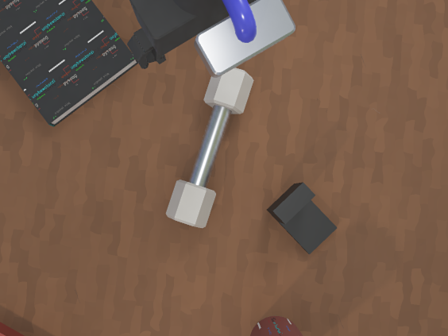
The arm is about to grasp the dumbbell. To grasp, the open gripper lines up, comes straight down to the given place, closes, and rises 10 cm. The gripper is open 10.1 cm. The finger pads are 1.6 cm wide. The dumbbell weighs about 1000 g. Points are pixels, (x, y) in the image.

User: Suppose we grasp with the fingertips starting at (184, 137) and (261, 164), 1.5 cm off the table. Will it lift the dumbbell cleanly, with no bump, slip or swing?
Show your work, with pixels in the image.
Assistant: Way in: clear.
The fingers overlap it by 1.9 cm from their tips.
Width at the pads: 2.3 cm
Once gripped, the pads press on it head-on.
Weight: about 1000 g
Center of mass: (209, 146), 0.2 cm horizontally from the middle of where it's gripped
The pads can hold that.
Answer: Yes.
